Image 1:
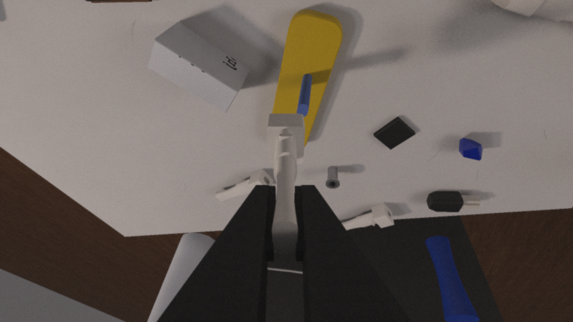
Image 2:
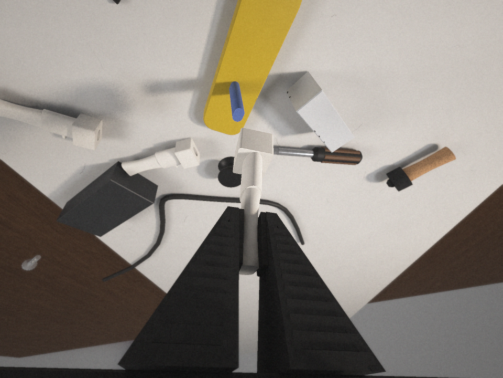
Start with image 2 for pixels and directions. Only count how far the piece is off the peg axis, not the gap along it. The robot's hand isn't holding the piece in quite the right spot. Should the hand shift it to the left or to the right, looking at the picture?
It should shift it to the left.
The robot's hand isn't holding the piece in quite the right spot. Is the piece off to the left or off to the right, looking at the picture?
It's off to the right.
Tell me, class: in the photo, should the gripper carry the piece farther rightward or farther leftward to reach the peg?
It should carry it farther leftward.
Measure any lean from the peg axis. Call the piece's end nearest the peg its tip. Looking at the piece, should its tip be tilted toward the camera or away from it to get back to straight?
away
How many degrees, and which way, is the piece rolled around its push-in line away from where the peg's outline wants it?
11° counterclockwise.
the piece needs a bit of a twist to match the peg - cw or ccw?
cw
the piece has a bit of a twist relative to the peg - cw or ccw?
ccw
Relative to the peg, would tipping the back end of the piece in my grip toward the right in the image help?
Yes
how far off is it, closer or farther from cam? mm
farther, 4.7 mm
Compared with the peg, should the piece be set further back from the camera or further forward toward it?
Further forward
